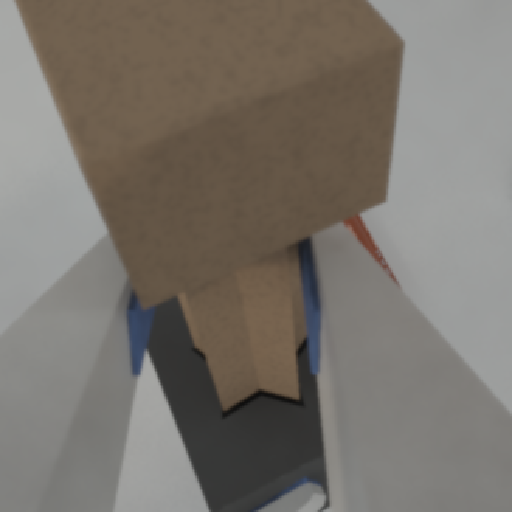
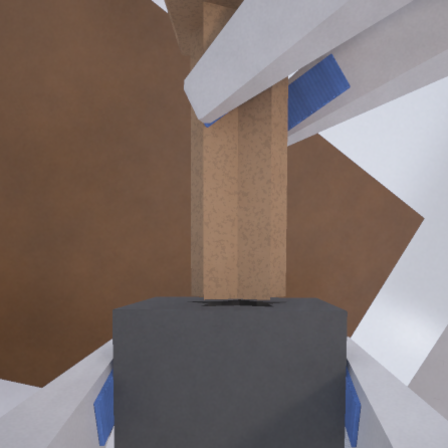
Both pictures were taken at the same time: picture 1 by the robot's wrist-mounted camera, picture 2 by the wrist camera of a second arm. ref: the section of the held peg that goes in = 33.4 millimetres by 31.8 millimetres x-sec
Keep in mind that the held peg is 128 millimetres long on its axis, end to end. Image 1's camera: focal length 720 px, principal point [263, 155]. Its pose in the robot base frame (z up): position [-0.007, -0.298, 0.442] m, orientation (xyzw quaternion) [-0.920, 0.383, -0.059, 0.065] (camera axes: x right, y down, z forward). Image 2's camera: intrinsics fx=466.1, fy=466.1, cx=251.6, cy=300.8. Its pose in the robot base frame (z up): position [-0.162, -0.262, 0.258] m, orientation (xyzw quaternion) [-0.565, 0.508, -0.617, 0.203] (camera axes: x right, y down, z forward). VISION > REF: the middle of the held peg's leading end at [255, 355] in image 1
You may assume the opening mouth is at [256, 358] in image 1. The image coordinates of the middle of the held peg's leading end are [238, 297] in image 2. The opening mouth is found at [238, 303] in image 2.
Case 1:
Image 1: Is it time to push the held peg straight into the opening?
Yes. It's lined up and straight, so push it straight in.
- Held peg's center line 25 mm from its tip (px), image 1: [247, 316]
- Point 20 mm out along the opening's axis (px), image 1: [250, 328]
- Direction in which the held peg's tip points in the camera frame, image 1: [0.07, 0.62, 0.78]
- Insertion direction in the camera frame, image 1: [0.07, 0.62, 0.78]
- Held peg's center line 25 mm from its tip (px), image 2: [238, 223]
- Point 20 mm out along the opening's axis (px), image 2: [238, 244]
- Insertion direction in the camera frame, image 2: [-0.01, 1.00, 0.07]
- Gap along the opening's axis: 2.1 mm
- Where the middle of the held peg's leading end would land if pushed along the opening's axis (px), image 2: [238, 303]
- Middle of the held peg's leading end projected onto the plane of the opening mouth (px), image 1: [256, 358]
